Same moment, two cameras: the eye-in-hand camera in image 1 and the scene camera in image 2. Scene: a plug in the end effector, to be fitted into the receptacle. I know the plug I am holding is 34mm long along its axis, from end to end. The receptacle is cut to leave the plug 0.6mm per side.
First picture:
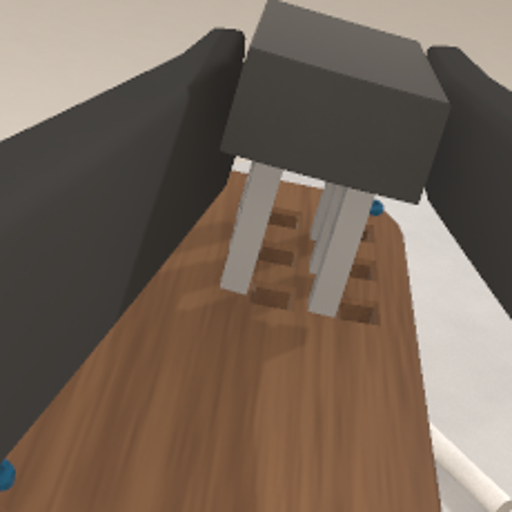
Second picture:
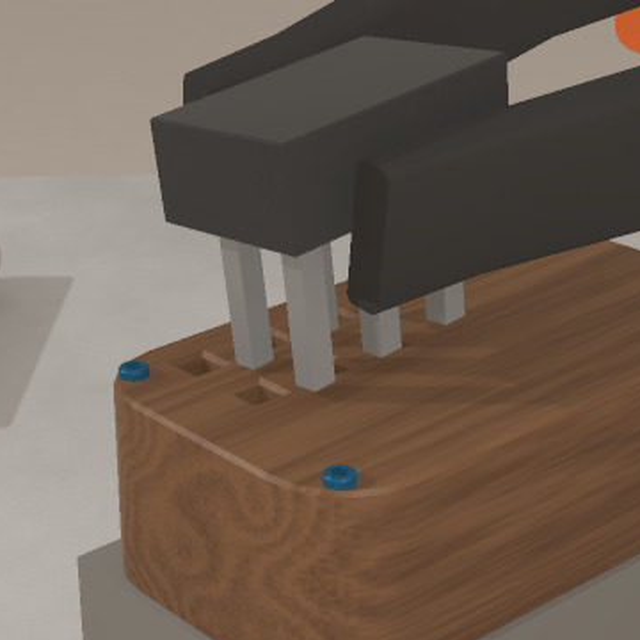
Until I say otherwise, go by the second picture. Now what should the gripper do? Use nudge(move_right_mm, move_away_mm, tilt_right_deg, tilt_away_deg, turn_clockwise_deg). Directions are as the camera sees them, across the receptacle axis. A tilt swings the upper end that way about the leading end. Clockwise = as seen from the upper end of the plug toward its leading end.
nudge(-7.5, 0.5, 7, 0, 0)
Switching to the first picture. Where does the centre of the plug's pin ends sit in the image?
x=281, y=259
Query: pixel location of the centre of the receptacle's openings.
x=317, y=260
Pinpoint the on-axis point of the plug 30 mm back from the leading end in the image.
x=338, y=72
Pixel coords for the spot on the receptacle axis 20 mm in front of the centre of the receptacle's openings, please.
x=343, y=145
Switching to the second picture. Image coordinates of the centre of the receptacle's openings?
x=294, y=351
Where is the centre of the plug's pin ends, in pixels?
x=350, y=339
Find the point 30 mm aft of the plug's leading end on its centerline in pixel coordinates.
x=330, y=118
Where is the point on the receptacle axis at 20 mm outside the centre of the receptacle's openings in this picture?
x=297, y=209
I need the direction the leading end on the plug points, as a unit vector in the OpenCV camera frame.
[0.17, 0.83, 0.54]
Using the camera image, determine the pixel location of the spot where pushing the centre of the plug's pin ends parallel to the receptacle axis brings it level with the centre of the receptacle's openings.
x=350, y=353
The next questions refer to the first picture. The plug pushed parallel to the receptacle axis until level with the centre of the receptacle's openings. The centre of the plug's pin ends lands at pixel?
x=279, y=270
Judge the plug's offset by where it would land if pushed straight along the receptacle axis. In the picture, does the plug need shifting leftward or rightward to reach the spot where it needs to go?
It needs shifting rightward.
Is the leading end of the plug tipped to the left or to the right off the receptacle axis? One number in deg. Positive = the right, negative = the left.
-5
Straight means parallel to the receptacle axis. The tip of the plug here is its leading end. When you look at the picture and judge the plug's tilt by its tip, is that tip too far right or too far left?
The tip is too far left.
